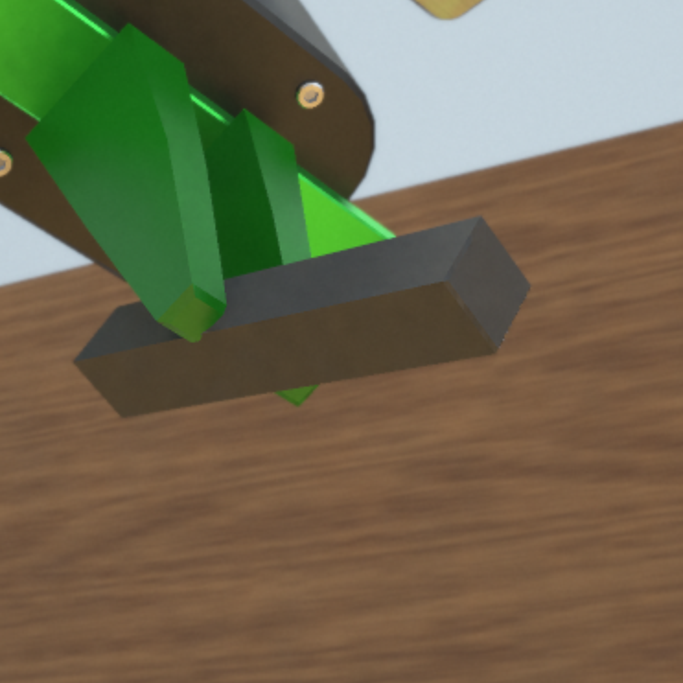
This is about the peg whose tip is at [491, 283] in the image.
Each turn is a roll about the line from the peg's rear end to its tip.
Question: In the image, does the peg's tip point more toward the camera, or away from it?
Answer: Toward
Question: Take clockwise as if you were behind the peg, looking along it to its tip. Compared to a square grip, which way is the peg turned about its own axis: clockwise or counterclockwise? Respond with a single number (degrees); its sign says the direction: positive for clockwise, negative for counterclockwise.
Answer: -18
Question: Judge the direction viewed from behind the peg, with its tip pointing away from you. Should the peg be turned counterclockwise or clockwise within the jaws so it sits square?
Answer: Clockwise
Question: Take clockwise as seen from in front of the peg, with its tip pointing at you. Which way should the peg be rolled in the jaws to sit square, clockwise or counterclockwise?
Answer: Counterclockwise
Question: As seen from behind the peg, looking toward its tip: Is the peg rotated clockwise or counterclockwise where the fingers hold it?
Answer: Counterclockwise
